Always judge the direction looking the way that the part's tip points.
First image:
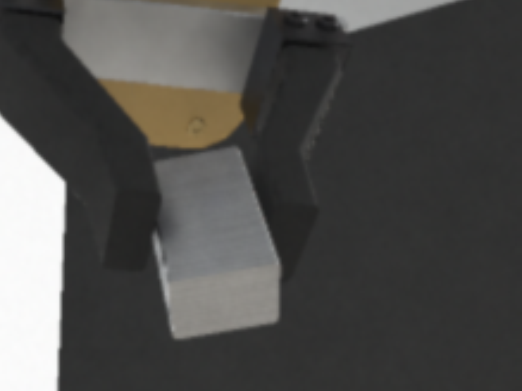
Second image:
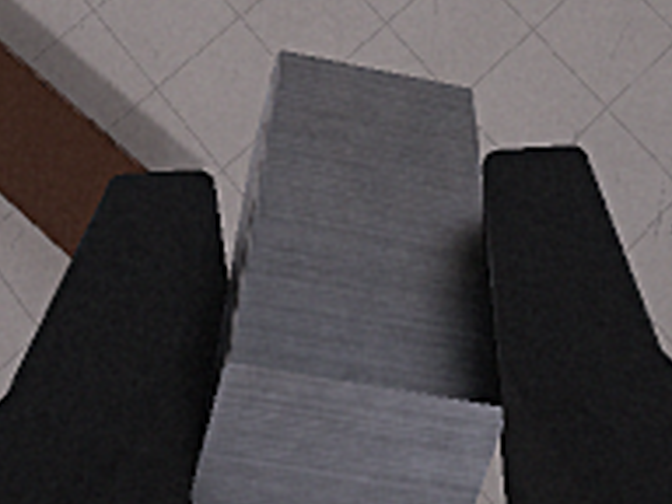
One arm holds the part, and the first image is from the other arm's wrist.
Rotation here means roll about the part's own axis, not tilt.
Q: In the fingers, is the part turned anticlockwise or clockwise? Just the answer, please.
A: clockwise
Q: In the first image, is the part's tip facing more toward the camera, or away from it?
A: toward
